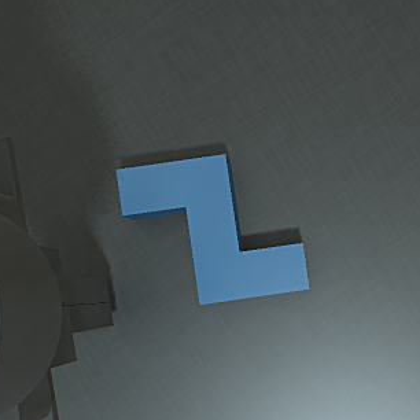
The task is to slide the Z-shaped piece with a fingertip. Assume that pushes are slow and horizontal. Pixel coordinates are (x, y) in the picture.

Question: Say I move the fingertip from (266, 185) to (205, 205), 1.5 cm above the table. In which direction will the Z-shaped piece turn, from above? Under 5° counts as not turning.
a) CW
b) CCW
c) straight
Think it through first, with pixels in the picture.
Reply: In the picture, it goes mostly left.
The center of mass is at (215, 231).
The push's line passes above the center of mass.
Pushing left, above the center of mass, turns it counterclockwise.
Answer: b
